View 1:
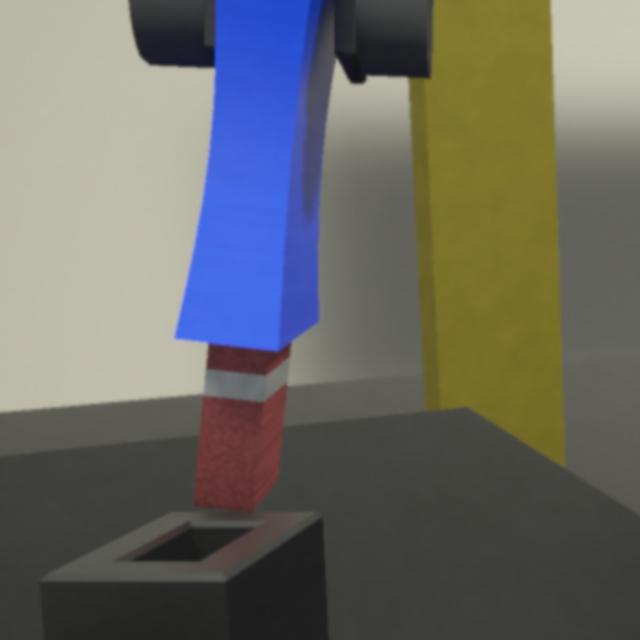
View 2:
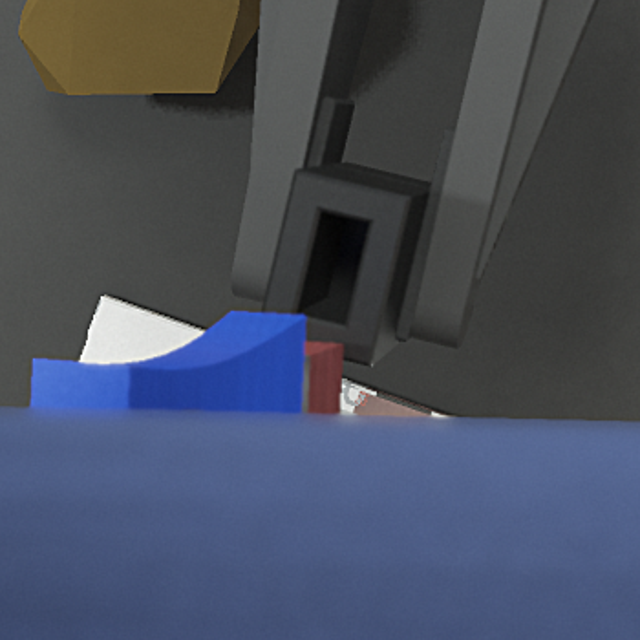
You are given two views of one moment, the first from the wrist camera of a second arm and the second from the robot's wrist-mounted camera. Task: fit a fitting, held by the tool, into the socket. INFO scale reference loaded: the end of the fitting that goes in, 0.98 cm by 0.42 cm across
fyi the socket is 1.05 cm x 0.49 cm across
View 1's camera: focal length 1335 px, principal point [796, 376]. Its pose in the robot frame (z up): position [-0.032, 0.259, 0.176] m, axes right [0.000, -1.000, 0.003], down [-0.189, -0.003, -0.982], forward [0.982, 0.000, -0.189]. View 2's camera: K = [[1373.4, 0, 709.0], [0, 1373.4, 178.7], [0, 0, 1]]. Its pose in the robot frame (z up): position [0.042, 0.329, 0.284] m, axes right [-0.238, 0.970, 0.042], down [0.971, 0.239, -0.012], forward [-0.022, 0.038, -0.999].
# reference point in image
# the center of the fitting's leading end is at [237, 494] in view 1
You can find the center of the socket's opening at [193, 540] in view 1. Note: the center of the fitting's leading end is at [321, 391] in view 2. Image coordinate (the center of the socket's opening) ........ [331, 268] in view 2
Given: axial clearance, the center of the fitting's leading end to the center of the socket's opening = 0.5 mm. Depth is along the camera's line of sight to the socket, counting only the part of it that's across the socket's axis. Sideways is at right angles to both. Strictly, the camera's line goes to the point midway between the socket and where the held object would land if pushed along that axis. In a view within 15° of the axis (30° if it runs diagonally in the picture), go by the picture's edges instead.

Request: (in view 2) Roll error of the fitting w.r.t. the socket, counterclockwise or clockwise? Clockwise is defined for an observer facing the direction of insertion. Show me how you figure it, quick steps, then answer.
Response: Across its tip, its midline runs from [319, 438] to [324, 344]
Matched to the socket, that would run from [311, 436] to [332, 345]
So it's rolled about 11° counterclockwise
Final answer: Counterclockwise

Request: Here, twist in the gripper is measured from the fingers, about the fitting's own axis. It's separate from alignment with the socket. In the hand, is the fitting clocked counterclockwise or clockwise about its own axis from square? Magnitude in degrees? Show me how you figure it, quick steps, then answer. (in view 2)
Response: Across its tip, its midline runs from [319, 438] to [324, 344]
Square in the fingers, that would run from [320, 438] to [322, 344]
So it's rolled about 1° clockwise
Final answer: 1° clockwise

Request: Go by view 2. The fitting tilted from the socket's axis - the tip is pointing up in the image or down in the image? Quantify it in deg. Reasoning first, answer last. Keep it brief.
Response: Tip at [321, 391]
10 mm back along its center line: [278, 409]
If it were straight, that would be at [294, 413]
The difference has a component of 3.3 px up in the image
At about 10.92 px/mm, that's 3.3 / 10.92 = 0.3 mm
Its tail end leans asin(0.3 / 10) = 2° that way, so its tip points down in the image
Final answer: 2° down

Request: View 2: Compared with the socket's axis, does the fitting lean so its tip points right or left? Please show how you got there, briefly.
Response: Tip at [321, 391]
10 mm back along its center line: [278, 409]
If it were straight, that would be at [294, 413]
The difference has a component of 16.0 px left
At about 11.11 px/mm, that's 16.0 / 11.11 = 1.4 mm
Its tail end leans asin(1.4 / 10) = 8° that way, so its tip points right
Final answer: Right

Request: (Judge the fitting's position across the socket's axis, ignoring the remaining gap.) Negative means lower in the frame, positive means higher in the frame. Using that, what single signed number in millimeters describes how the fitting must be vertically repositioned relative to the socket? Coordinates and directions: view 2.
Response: +12.0 mm
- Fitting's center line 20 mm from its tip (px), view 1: [262, 238]
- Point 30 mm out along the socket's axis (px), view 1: [166, 97]
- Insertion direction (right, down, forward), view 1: [0.00, 0.99, 0.13]
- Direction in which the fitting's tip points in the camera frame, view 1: [-0.15, 0.98, 0.13]
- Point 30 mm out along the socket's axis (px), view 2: [236, 312]
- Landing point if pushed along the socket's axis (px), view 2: [323, 390]
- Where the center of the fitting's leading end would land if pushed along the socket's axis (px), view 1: [237, 501]

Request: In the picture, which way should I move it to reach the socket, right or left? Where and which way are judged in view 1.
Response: left
